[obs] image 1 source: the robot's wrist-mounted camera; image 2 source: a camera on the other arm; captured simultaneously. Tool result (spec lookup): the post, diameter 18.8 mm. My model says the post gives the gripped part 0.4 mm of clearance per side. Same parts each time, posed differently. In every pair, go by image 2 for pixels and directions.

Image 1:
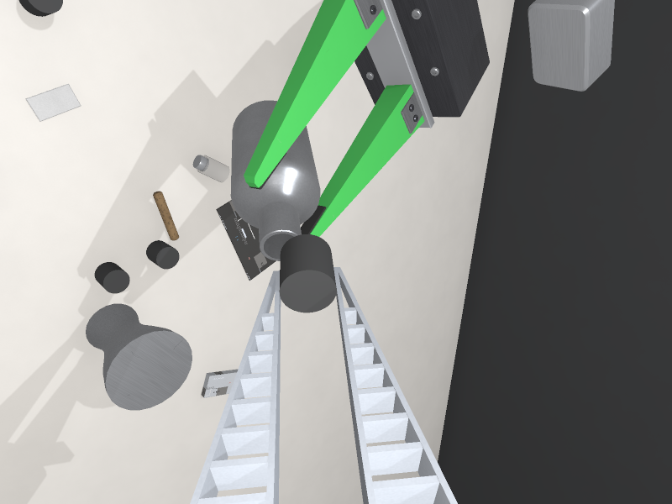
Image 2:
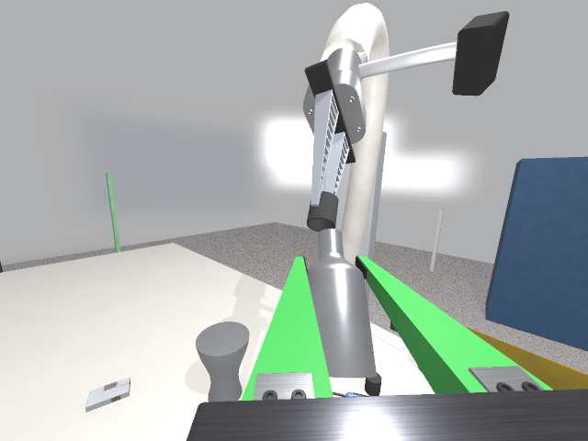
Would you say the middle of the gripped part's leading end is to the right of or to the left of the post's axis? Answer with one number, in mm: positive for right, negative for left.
-7
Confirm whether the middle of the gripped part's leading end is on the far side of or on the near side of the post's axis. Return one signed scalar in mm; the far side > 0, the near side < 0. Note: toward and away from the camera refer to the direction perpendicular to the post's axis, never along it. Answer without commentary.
-9

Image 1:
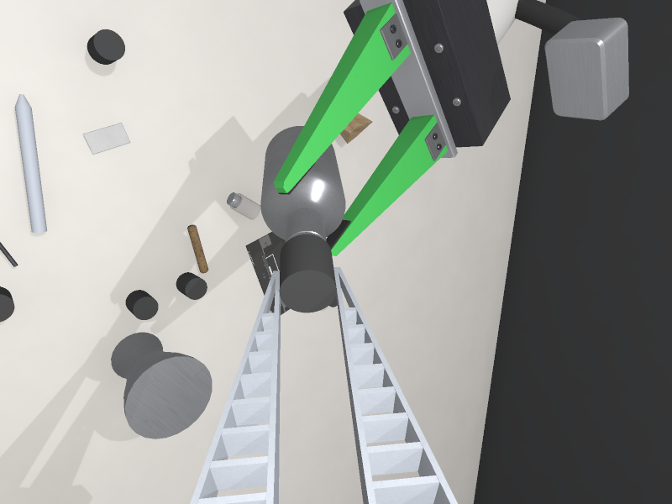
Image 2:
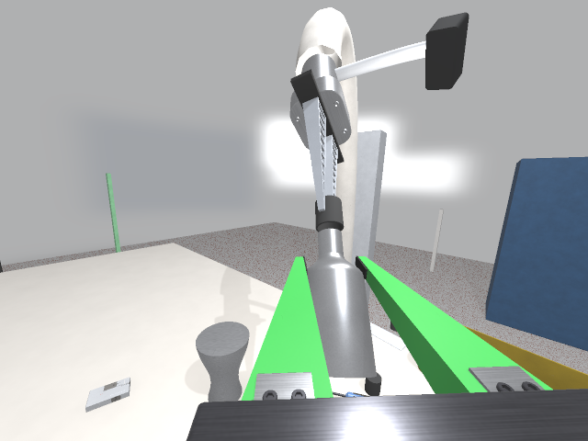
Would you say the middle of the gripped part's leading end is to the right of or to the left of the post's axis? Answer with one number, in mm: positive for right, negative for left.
0
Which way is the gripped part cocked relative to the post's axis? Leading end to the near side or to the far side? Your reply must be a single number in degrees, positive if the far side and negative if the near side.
0
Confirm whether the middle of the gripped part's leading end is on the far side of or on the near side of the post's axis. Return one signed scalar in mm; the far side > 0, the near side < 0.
0
